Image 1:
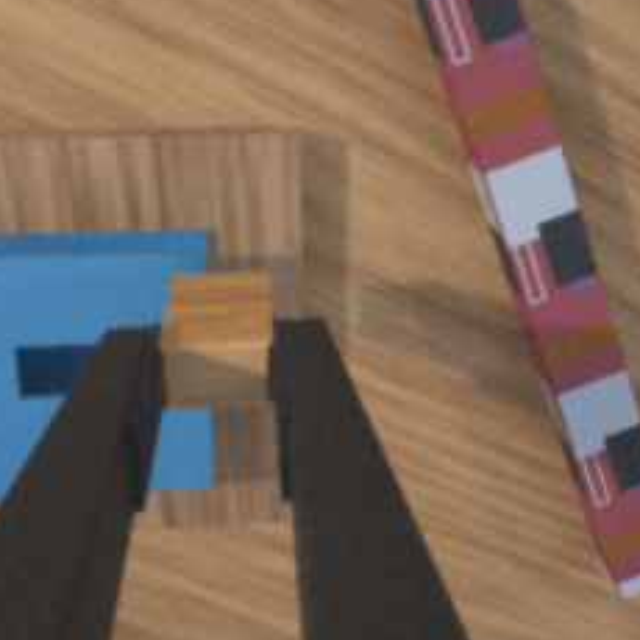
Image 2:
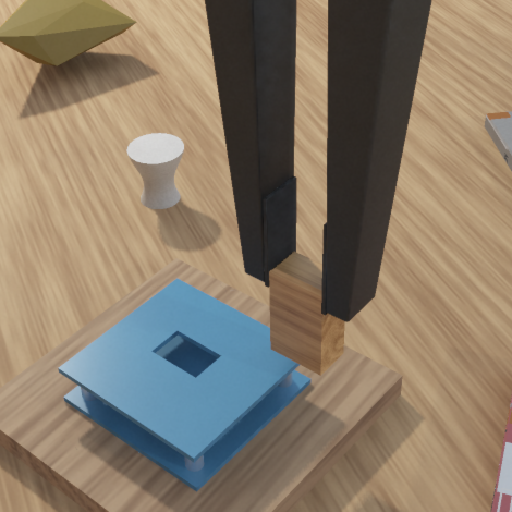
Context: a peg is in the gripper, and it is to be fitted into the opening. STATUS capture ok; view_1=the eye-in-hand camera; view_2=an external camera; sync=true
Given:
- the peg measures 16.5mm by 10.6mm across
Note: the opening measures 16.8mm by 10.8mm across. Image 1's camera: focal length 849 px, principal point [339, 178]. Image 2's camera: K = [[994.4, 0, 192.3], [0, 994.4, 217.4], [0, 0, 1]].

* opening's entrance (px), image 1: [63, 372]
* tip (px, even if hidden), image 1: [222, 298]
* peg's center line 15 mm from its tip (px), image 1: [220, 335]
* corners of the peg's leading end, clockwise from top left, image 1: [180, 277], [262, 274], [264, 318], [182, 322]
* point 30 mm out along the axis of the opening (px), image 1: [22, 467]
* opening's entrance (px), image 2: [186, 353]
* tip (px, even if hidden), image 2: [306, 353]
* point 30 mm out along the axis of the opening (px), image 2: [179, 271]
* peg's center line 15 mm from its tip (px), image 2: [307, 312]
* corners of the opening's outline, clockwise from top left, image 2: [151, 351], [177, 330], [221, 355], [195, 377]
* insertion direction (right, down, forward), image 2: [0.06, 0.80, 0.59]
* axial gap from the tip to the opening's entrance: 6 mm
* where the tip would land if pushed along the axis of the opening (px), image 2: [306, 368]
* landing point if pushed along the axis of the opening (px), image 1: [223, 286]
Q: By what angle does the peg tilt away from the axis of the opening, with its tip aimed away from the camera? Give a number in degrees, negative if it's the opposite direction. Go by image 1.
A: 0
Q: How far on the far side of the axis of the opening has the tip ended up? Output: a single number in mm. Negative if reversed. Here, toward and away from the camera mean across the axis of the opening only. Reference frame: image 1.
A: -24
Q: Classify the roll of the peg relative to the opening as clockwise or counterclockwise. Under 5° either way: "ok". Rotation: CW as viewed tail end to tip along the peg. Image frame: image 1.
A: ok
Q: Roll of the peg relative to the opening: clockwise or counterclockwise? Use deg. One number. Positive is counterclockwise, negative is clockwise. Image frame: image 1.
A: +1
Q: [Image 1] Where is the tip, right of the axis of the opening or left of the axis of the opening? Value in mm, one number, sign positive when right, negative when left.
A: +24
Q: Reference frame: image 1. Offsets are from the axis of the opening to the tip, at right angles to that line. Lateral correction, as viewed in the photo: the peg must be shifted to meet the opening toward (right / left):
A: Left
